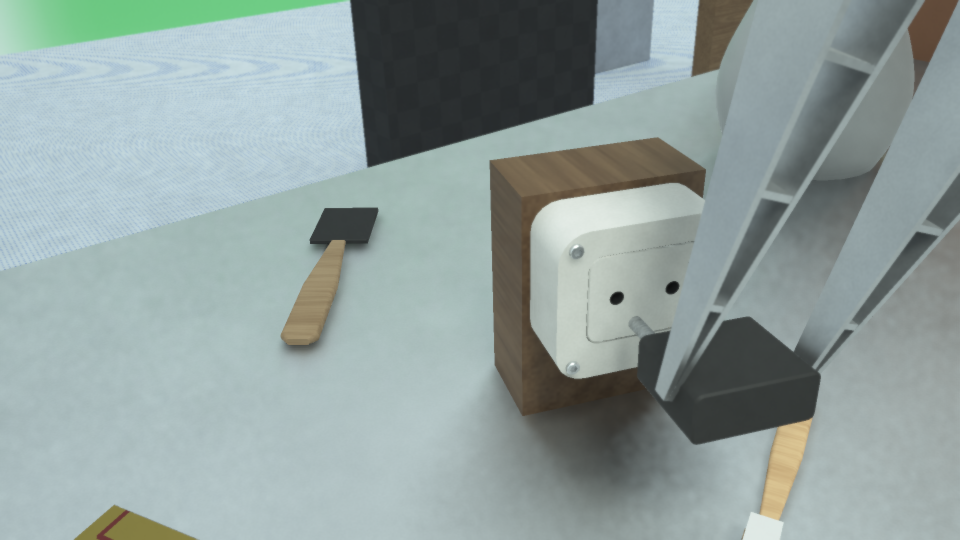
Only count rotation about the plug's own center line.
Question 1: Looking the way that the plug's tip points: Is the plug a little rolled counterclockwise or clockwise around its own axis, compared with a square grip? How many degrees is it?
19° counterclockwise

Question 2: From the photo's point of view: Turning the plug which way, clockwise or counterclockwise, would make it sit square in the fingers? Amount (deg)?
19° clockwise

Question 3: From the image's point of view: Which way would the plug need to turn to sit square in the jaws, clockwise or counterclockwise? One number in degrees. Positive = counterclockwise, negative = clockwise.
-19
